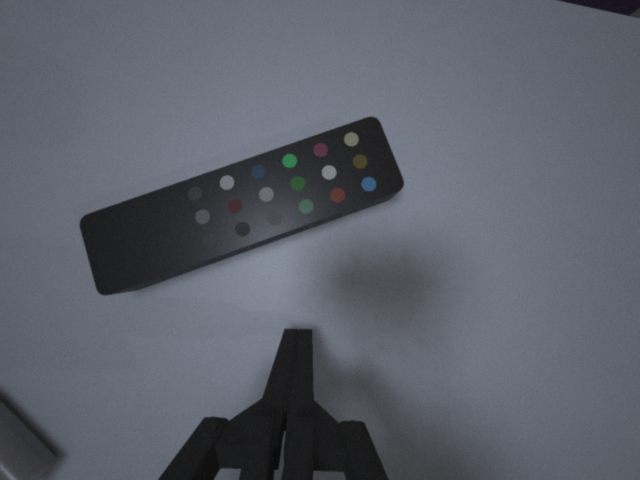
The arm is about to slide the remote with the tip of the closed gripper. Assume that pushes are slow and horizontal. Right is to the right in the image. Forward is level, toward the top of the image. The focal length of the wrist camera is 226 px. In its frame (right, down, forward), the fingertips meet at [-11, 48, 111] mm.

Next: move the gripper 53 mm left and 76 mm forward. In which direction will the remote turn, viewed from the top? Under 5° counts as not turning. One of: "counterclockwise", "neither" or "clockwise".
clockwise
